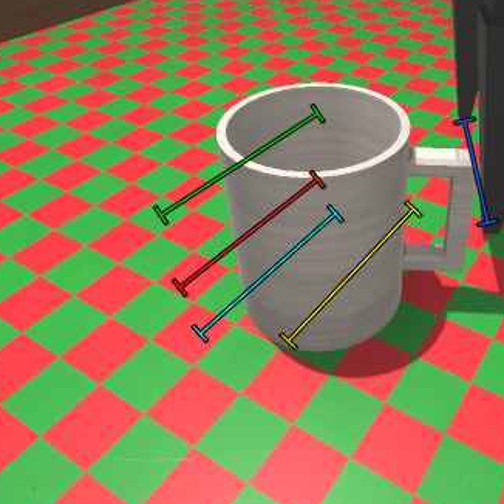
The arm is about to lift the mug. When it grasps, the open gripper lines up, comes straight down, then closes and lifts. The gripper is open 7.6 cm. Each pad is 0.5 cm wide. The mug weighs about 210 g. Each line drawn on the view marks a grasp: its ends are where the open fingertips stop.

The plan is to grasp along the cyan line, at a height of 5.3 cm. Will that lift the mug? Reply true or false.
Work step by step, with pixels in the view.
Open fingertips: (200, 333) and (335, 213)
Way in: clear.
The fingers overlap it by 3.8 cm from their tips.
Width at the pads: 0.6 cm
Once gripped, the pads press on it about 5° from head-on.
Weight: about 210 g
Center of mass: (333, 225), 3.8 cm horizontally from the middle of where it's gripped
The pads can hold that.
Answer: true
